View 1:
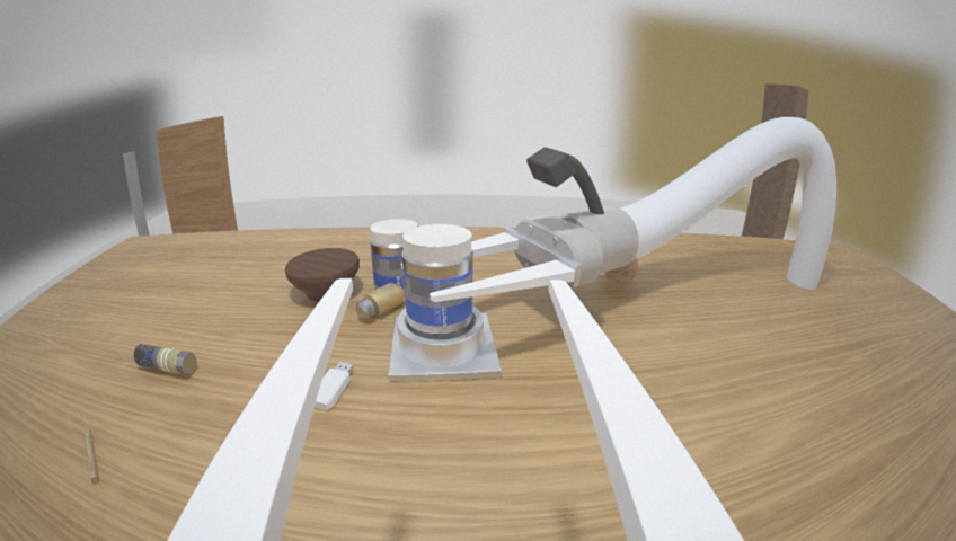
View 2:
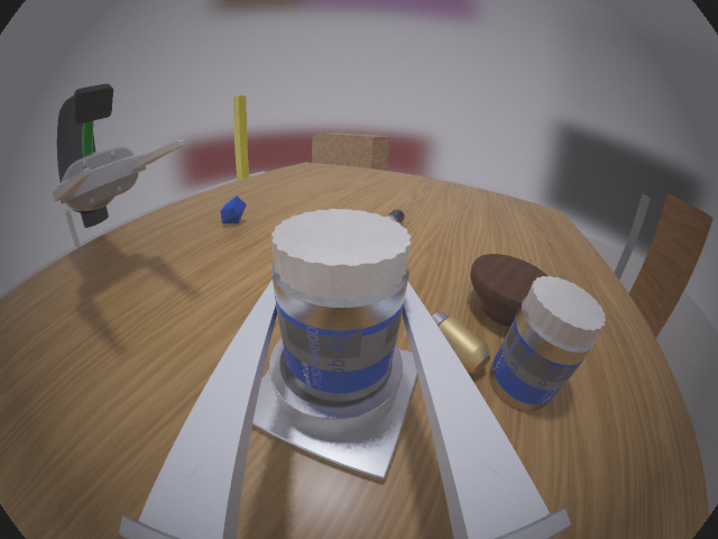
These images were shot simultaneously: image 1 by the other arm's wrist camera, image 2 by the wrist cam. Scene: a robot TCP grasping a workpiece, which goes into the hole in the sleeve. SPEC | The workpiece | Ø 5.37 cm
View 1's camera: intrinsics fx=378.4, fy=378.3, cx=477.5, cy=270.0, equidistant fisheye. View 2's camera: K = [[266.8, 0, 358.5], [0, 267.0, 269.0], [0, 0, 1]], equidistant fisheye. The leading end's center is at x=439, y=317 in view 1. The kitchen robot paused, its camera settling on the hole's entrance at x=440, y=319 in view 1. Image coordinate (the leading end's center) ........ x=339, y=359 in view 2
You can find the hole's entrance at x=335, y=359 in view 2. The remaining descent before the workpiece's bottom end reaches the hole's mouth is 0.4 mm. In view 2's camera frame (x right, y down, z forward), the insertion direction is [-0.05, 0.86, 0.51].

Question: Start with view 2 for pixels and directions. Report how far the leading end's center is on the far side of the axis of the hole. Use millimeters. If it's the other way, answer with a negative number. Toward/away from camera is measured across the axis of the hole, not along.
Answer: -0.2
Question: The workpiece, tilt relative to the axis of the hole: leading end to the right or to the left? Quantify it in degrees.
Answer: 0 degrees
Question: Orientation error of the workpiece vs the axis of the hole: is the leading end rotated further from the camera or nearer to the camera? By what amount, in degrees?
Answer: 0 degrees
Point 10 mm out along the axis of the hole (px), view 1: x=439, y=308
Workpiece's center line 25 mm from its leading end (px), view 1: x=438, y=290
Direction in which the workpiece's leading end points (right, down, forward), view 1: [-0.02, 0.91, 0.41]
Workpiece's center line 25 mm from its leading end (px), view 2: x=339, y=324
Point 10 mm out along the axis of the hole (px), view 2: x=335, y=347
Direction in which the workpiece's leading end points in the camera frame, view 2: [-0.06, 0.86, 0.51]
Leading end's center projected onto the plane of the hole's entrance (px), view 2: x=339, y=359
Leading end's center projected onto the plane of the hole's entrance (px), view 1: x=439, y=317
